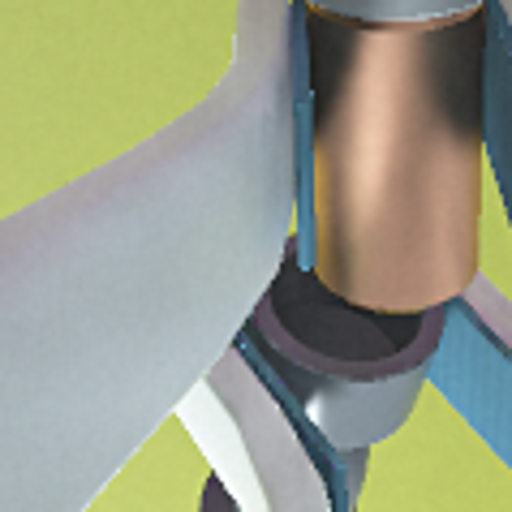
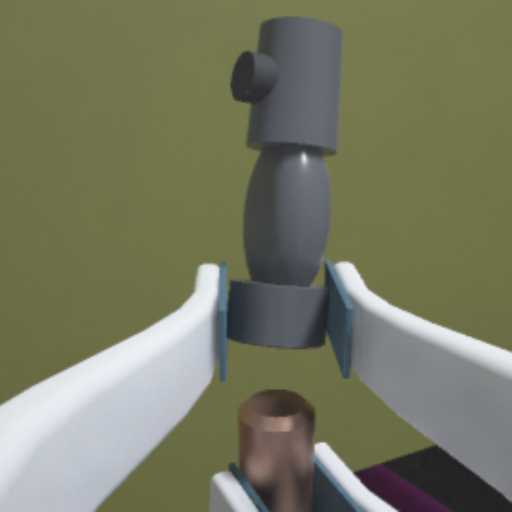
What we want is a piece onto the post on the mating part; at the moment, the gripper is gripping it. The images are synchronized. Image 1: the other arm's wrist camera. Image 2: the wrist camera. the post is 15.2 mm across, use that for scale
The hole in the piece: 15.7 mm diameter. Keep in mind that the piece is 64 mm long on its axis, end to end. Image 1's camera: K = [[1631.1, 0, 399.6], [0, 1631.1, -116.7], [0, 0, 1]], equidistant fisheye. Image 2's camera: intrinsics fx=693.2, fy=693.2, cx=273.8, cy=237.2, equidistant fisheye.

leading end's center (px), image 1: x=347, y=300
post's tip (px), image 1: x=396, y=277
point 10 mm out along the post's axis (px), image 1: x=396, y=361
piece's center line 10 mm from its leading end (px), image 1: x=327, y=361
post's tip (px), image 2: x=276, y=402
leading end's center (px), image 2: x=275, y=340
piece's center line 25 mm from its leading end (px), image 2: x=285, y=217
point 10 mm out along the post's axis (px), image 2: x=277, y=356
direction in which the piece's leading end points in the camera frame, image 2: [-0.08, 1.00, -0.02]
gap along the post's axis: 8.9 mm
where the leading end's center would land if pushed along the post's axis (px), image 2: x=274, y=379
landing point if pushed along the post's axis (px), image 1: x=345, y=227
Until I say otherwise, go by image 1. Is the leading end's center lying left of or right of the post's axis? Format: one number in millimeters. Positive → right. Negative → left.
-4.8
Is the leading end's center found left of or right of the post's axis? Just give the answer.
left
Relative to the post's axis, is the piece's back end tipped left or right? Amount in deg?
13° left
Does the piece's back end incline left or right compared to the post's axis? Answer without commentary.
left
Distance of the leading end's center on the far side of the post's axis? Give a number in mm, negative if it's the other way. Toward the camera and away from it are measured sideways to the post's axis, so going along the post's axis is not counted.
8.4
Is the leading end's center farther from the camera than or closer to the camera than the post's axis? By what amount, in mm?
8.4 mm farther
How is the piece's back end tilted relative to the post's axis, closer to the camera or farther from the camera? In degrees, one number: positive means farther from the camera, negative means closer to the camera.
12
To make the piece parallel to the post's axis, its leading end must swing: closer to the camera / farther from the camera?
farther
